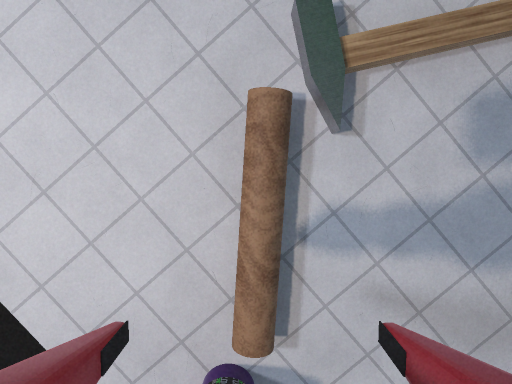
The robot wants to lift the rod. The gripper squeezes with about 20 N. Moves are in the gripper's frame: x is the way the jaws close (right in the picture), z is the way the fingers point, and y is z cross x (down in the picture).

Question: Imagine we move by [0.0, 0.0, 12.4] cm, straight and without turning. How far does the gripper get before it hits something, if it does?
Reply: About 12.0 cm

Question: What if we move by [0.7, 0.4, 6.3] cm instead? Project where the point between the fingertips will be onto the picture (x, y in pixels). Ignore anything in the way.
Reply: [267, 277]

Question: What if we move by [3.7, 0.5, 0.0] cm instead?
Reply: [367, 347]

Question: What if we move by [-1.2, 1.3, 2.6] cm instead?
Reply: [225, 331]

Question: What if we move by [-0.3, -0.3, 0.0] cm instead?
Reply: [245, 321]

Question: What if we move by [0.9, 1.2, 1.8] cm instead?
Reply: [277, 337]

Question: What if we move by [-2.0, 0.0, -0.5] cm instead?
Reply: [190, 339]
